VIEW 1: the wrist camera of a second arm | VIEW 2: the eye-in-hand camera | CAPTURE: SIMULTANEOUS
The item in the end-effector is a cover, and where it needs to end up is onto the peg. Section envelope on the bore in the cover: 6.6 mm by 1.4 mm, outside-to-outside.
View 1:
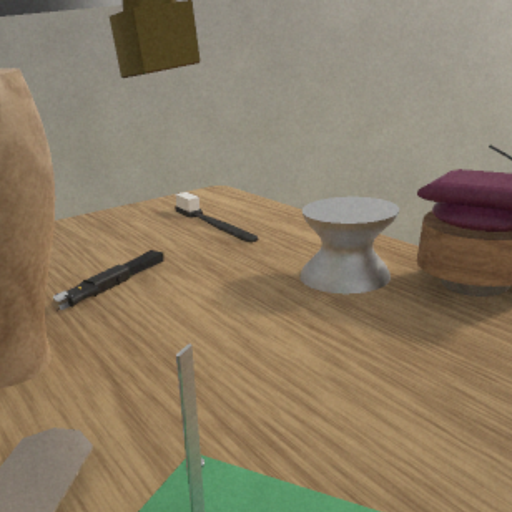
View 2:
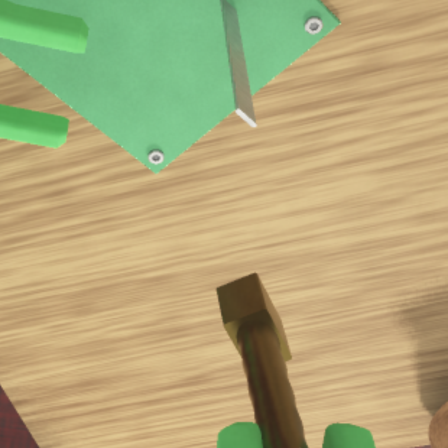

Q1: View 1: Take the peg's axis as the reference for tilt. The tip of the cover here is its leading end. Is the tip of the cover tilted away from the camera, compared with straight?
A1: No

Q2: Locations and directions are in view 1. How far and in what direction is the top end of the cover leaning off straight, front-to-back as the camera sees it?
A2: 3° away from the camera

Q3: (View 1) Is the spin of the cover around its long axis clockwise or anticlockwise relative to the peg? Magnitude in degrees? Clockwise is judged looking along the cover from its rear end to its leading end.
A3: 21° clockwise

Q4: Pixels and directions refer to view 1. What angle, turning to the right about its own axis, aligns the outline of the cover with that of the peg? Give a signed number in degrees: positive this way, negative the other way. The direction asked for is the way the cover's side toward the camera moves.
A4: +21

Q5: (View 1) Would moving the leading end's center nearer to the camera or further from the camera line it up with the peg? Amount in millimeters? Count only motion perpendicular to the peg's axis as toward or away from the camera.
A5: 5 mm further

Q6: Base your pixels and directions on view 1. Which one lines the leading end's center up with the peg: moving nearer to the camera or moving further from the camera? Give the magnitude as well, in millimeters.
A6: 5 mm further

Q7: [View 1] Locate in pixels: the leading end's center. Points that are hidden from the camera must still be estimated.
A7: [161, 70]

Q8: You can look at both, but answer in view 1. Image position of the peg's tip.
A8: [184, 350]

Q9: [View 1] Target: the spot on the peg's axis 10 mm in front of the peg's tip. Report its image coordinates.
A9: [180, 311]

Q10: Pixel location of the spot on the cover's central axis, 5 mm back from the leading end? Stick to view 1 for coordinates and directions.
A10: [155, 37]

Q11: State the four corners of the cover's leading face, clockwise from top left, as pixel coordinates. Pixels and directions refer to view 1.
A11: [120, 79], [176, 67], [202, 62], [143, 74]

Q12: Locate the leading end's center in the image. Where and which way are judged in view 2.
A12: [249, 304]

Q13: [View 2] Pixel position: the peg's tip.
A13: [246, 118]

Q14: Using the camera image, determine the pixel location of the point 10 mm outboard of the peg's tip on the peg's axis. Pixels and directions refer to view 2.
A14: [250, 144]

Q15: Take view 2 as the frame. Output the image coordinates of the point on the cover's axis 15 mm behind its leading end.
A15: [265, 368]

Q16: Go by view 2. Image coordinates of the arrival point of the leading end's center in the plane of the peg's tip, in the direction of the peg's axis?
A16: [225, 115]

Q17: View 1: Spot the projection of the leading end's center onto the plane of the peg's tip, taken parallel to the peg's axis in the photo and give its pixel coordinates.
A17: [185, 359]

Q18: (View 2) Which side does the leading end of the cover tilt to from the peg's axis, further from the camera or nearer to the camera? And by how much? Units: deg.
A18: 4° further

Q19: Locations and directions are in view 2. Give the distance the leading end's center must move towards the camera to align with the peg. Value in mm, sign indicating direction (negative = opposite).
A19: -1

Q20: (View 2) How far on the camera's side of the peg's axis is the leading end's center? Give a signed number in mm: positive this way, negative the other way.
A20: +1
